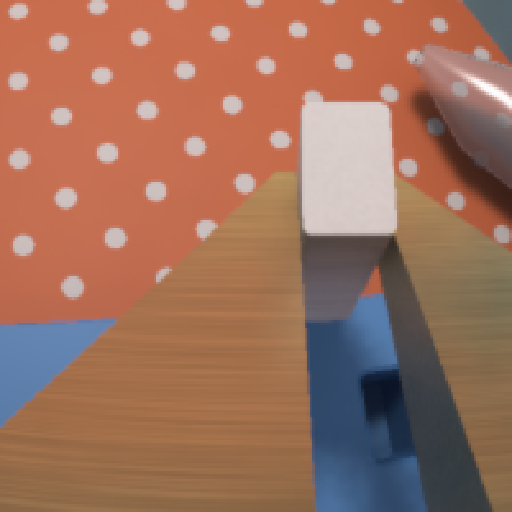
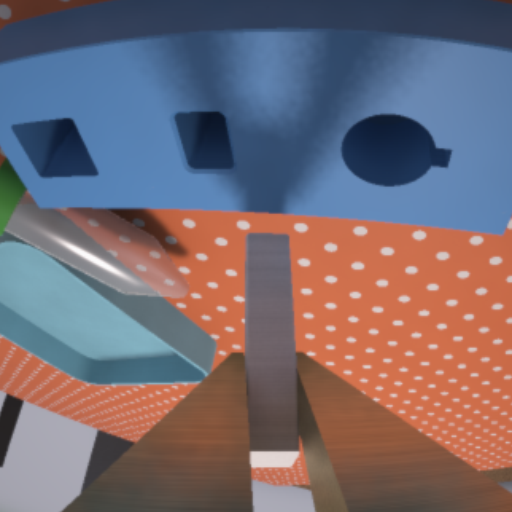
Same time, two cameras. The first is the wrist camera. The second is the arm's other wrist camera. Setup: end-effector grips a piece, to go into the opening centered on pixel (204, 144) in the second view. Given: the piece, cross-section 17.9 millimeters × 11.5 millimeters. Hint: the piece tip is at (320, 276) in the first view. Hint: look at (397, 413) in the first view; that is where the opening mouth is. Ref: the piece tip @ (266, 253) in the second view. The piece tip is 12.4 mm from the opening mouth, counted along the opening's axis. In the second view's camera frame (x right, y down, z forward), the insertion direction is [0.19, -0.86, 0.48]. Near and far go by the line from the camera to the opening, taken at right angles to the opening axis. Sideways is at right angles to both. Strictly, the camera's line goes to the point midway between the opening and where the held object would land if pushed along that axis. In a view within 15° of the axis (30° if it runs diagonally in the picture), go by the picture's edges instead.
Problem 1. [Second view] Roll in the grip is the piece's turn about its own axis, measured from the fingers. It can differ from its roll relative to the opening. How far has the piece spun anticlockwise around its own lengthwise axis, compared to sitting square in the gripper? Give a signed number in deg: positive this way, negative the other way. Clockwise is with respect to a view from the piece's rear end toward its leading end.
0

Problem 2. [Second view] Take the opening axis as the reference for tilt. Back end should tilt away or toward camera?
away

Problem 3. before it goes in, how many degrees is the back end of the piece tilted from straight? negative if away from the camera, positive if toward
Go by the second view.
+3°

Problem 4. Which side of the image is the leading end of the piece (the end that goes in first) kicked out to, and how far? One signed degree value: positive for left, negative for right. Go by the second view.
10°

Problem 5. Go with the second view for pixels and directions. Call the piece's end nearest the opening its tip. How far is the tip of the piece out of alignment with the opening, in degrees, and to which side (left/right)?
10 degrees, left

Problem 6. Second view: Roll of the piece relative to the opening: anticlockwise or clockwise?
Clockwise

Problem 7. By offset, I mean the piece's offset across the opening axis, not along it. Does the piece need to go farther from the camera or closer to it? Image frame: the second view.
Closer to the camera, by 23 mm.

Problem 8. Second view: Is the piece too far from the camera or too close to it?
Too far from the camera, by 23 mm.
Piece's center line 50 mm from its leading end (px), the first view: (343, 186)
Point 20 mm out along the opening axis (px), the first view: (433, 404)
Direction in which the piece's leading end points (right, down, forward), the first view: [-0.01, 0.46, 0.89]
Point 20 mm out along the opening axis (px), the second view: (184, 200)
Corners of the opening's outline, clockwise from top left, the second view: (171, 114), (223, 113), (234, 172), (188, 171)
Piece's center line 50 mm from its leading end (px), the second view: (269, 430)
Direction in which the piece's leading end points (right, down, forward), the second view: [0.01, -0.86, 0.50]
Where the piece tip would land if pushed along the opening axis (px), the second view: (272, 220)
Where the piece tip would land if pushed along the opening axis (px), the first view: (306, 291)

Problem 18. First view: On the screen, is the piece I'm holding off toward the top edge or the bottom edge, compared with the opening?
top

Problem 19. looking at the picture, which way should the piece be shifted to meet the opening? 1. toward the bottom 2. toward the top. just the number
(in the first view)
1

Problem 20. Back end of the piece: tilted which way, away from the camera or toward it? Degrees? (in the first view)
Toward the camera, 9°

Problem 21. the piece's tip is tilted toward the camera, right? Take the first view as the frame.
no
